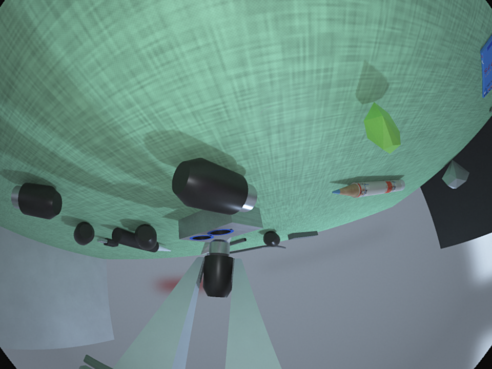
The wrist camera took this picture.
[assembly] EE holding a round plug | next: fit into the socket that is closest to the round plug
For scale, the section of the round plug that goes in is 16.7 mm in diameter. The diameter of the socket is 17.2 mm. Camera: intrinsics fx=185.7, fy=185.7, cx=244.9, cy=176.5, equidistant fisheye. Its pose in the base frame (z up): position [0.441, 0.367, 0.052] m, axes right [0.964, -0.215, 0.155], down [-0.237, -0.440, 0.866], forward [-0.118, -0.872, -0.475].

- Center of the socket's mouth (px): (220, 232)
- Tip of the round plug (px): (219, 241)
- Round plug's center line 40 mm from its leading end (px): (217, 289)
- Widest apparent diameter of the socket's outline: 21 px
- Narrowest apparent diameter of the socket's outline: 4 px
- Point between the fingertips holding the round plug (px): (219, 259)
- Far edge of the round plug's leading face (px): (220, 242)
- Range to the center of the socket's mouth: 15.4 cm
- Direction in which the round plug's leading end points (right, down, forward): [0.01, -0.82, 0.57]
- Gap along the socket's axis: 0.68 cm
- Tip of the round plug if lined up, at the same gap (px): (221, 240)
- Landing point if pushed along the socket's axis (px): (218, 233)
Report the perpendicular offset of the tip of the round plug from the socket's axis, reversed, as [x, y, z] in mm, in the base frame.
[2.1, 1.8, 0.0]
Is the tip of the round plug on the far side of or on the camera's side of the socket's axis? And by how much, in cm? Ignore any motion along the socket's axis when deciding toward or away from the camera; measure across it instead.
Hard to tell from this view: probably between 0.60 cm to the camera's side and 1.10 cm to the far side. I'd look again from closer, or from another side.
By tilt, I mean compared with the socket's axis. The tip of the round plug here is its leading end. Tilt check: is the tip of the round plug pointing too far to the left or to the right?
right
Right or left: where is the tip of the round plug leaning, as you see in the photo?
right
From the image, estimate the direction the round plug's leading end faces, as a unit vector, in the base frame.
[0.13, -0.14, -0.98]
